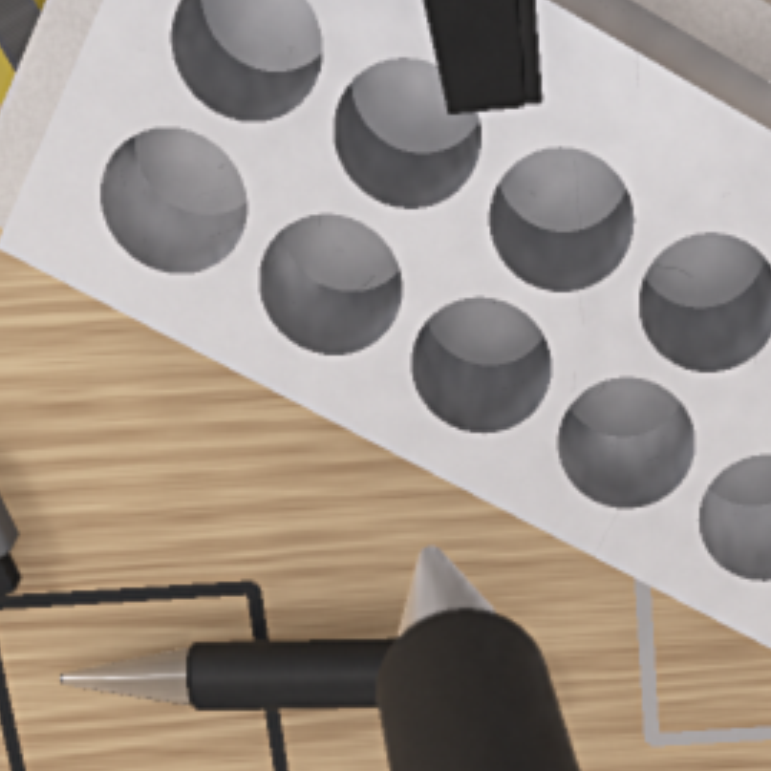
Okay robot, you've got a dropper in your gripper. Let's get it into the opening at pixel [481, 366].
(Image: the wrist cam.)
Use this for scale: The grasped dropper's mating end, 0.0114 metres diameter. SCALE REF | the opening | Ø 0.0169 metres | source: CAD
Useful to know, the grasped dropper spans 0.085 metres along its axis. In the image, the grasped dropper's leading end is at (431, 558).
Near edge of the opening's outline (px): (489, 297)
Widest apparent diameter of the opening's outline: 142 px
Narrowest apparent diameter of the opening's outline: 135 px
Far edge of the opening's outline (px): (473, 432)
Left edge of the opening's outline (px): (411, 356)
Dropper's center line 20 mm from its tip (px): (455, 656)
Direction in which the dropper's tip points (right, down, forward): [-0.17, -0.51, 0.84]
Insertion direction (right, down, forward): [-0.02, -0.53, 0.85]
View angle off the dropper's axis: 23°
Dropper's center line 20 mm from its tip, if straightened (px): (417, 661)
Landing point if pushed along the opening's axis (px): (472, 251)
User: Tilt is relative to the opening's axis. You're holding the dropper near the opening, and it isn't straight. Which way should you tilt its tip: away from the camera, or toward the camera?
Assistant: toward
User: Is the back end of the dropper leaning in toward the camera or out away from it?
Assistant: toward
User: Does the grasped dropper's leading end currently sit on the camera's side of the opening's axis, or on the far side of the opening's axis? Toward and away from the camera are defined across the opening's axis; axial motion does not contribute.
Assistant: Camera's side
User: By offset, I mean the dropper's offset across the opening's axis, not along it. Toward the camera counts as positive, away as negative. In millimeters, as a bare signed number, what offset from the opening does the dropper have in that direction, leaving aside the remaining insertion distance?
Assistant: 13.6
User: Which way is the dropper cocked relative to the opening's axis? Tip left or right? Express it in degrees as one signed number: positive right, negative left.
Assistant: -8
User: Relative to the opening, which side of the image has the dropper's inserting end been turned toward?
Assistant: Left
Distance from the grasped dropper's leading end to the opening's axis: 13.8 mm
